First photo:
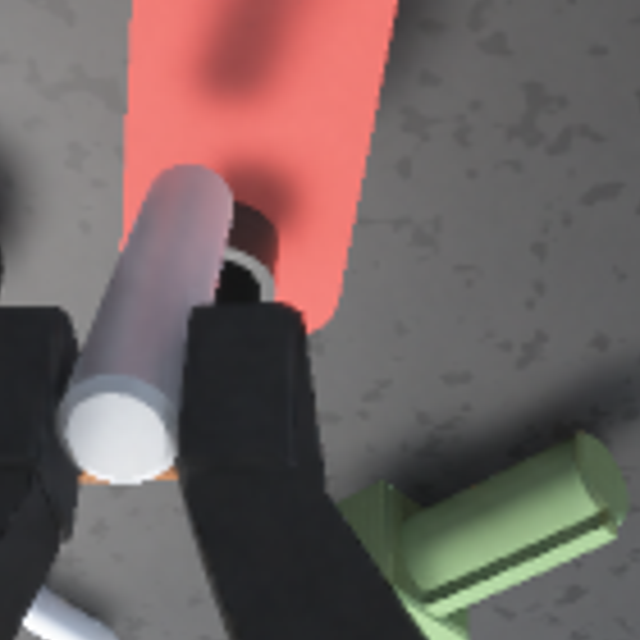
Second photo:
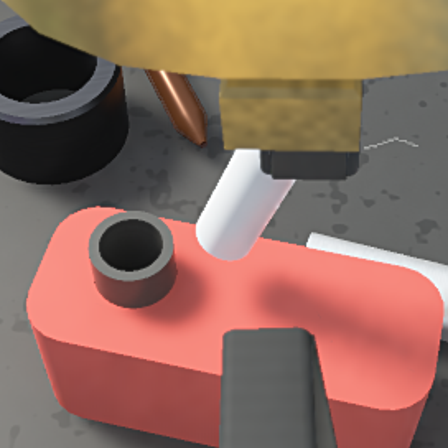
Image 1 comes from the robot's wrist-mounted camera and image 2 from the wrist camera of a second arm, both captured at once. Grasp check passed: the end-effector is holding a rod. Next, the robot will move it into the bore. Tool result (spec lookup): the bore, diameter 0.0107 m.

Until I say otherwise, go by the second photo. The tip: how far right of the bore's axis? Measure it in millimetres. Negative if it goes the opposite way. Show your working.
Tip at (222, 238), bore at (130, 244)
Gap along the axis ≈ 1.4 mm
Pushed straight in, it lands at (222, 243)
Its miss has a component of 91.7 px right
Scale that way ≈ 5.99 px/mm
Offset = 91.7 / 5.99 = 15.3 mm
=> 15.3
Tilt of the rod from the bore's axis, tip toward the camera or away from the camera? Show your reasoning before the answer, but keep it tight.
Tip at (222, 238)
10 mm back along its center line: (242, 205)
If it were straight, that would be at (222, 201)
The difference has a component of 2.9 px toward the camera
At about 5.03 px/mm, that's 2.9 / 5.03 = 0.6 mm
Its back end leans asin(0.6 / 10) = 3° that way, so its tip points away from the camera
=> Away
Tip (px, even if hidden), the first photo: (190, 201)
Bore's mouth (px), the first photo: (216, 290)
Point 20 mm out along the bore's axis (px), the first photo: (204, 418)
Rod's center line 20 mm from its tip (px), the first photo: (166, 277)
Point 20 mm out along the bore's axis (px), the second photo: (119, 168)
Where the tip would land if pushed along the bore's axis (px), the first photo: (191, 193)
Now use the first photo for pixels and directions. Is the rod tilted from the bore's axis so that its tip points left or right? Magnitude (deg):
3° right
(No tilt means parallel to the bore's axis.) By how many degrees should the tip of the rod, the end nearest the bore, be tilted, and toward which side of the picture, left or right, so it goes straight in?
3° to the left
